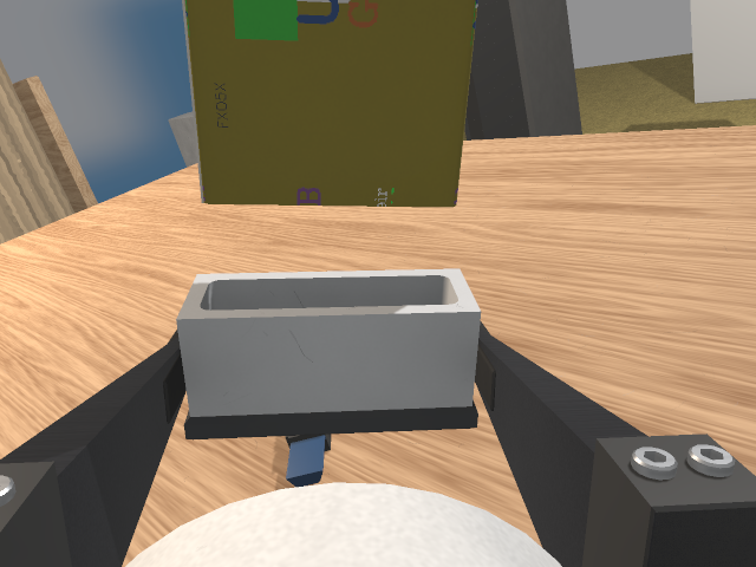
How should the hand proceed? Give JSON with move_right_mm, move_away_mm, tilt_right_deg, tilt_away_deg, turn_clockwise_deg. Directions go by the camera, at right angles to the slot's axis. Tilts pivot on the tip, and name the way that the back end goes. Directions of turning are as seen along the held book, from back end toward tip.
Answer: {"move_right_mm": -0.7, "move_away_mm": -10.5, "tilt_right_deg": -1, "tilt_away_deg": 3, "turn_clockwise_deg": 0}
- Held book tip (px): (331,194)
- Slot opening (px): (331,291)
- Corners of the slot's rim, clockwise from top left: (210,280), (447,275), (460,304), (197,310)
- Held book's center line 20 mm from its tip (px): (332,119)
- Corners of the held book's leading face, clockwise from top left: (212,182), (446,186), (458,207), (200,204)
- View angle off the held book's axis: 71°
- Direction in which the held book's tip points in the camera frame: [-0.04, 0.89, 0.46]
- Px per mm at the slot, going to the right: 3.7
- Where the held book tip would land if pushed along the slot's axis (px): (333,275)
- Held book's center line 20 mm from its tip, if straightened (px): (330,118)
